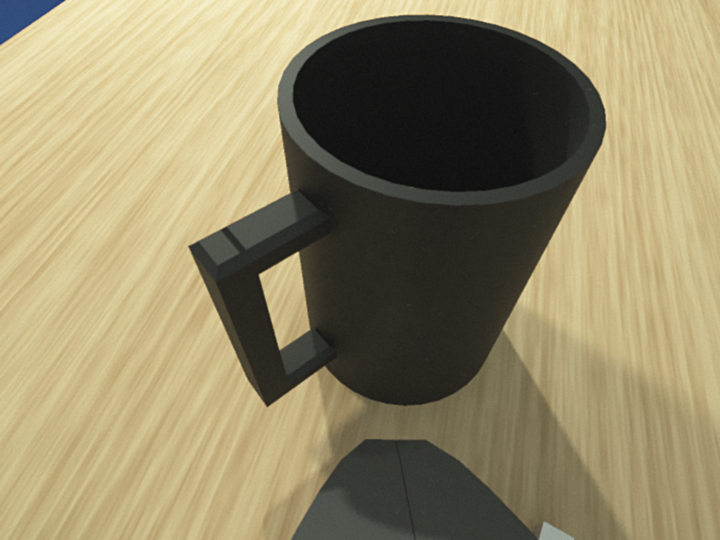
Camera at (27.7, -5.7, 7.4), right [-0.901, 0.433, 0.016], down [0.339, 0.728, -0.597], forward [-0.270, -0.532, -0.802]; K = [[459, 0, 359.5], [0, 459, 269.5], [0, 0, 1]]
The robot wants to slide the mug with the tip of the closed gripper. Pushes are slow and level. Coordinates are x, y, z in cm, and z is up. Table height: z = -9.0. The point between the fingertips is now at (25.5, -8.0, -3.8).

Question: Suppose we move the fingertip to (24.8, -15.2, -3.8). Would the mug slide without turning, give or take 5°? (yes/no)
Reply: no
